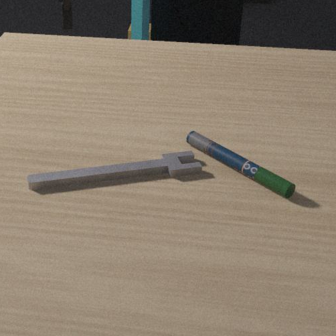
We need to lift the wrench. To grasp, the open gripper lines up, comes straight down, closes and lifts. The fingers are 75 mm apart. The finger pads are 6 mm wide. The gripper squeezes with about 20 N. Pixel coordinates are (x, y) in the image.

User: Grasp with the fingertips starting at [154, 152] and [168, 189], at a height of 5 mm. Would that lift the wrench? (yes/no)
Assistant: yes
